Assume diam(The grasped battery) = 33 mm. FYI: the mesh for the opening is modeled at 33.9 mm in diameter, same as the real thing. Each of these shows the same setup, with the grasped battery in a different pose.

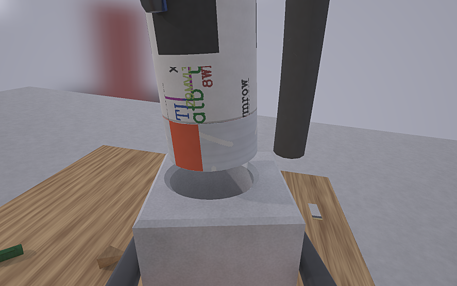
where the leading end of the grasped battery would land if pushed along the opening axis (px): (214, 176)
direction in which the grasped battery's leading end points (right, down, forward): [0.05, 0.90, 0.43]

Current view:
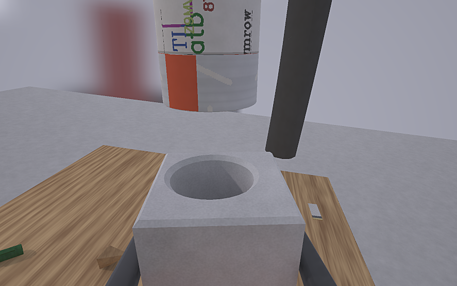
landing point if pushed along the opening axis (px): (212, 173)
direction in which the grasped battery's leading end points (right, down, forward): [-0.01, 0.92, 0.40]

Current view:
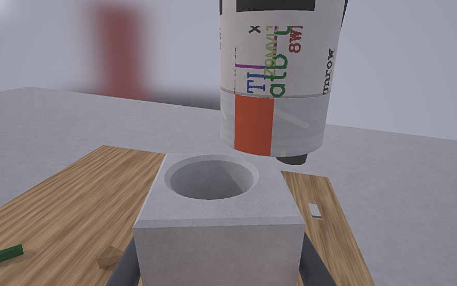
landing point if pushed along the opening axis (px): (266, 188)
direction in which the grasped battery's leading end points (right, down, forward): [-0.01, 0.92, 0.40]

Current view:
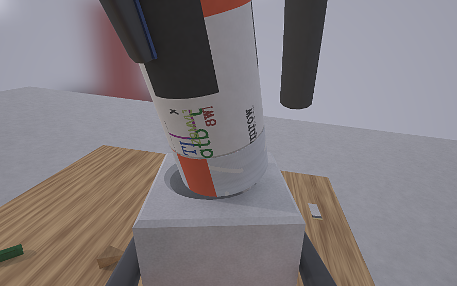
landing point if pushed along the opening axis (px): (224, 178)
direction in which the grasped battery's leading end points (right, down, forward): [0.16, 0.79, 0.59]

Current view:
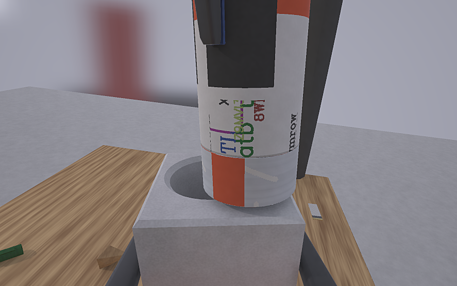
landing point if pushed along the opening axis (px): (248, 187)
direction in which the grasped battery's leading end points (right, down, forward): [0.02, 0.93, 0.36]

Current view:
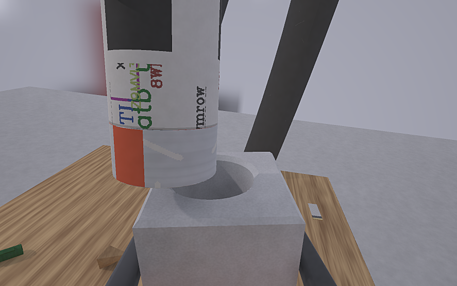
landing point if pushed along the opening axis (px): (169, 193)
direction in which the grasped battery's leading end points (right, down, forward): [-0.05, 0.97, 0.25]

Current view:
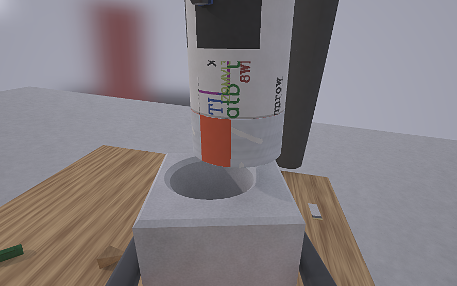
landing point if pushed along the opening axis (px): (236, 176)
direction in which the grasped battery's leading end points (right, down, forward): [-0.01, 0.92, 0.40]

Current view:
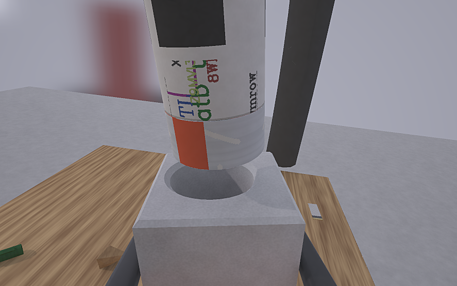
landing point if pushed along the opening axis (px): (219, 180)
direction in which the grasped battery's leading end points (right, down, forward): [0.06, 0.87, 0.49]
